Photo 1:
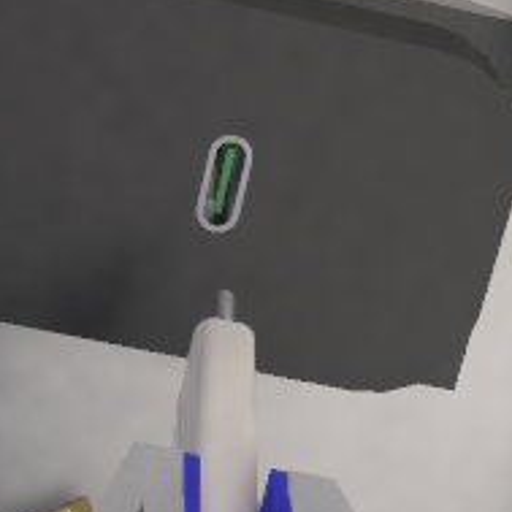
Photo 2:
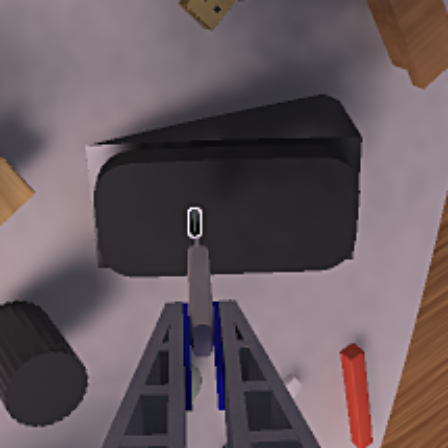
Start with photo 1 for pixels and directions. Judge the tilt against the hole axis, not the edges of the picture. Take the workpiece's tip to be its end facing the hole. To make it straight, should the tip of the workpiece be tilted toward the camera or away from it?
The tip should be tilted 5° away from the camera.
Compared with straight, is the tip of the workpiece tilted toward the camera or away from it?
The tip is tilted 5° toward the camera.
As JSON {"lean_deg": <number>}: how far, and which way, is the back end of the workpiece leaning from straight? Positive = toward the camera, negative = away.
{"lean_deg": -5}
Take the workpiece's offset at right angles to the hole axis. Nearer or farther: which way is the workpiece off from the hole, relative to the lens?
Farther
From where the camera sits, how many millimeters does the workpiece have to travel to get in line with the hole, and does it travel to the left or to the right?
1.3 mm, to the right
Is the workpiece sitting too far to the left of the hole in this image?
Yes
